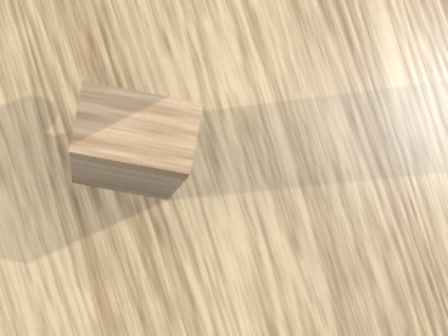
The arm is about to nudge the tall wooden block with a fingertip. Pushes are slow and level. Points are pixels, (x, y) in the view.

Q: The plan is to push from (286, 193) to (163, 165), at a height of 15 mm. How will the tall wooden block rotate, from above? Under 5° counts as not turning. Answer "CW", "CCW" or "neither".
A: neither
